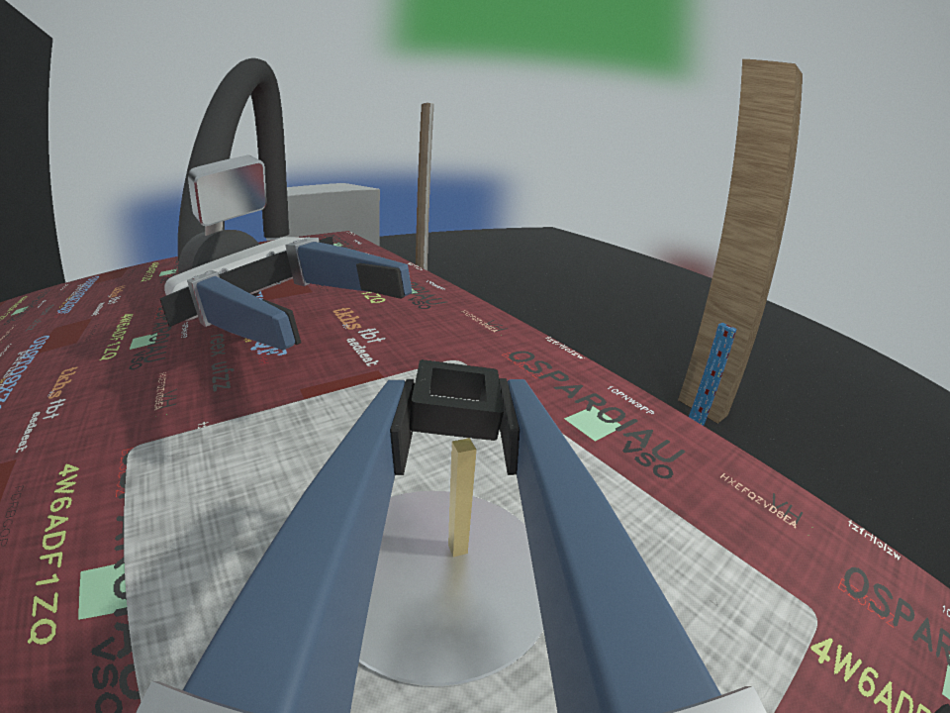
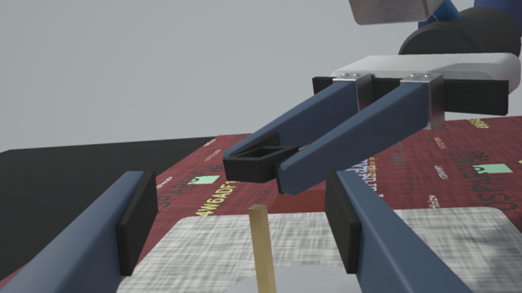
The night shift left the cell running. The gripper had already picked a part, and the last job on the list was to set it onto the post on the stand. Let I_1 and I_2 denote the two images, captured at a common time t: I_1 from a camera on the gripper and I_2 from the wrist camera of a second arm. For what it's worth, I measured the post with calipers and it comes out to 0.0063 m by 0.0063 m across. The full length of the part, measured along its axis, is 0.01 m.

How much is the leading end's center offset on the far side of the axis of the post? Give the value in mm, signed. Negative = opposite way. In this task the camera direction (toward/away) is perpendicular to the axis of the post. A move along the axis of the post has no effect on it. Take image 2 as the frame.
-0.7

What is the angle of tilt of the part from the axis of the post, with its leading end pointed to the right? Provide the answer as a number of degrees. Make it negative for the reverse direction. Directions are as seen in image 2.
4.0

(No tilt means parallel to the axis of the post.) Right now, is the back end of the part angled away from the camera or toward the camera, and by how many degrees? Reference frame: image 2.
Away from the camera, 3.5 degrees

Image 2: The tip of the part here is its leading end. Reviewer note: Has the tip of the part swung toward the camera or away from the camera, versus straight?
The tip has swung 3.5° toward the camera.

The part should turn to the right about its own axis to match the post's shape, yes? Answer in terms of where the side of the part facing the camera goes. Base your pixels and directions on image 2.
yes

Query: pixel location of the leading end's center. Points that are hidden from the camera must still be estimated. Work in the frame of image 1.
[454, 412]

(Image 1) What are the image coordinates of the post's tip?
[464, 445]

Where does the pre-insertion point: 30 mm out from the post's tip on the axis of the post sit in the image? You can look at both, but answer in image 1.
[469, 362]

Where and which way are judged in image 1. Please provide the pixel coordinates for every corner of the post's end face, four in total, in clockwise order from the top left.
[451, 441], [469, 437], [476, 449], [458, 452]

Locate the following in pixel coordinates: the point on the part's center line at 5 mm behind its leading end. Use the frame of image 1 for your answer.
[456, 397]

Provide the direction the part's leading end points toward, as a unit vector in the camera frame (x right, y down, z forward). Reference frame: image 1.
[-0.15, 0.89, 0.44]

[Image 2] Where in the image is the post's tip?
[257, 206]

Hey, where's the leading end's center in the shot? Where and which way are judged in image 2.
[264, 174]

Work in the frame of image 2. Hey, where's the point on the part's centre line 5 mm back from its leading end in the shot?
[262, 163]

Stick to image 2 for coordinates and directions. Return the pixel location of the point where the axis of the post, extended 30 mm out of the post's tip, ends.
[249, 141]

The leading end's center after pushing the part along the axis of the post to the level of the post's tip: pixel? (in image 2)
[267, 206]

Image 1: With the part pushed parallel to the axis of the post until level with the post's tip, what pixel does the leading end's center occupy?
[452, 450]

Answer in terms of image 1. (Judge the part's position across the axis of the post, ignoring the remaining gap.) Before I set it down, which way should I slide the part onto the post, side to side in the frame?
Right

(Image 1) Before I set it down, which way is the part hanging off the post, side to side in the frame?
Left
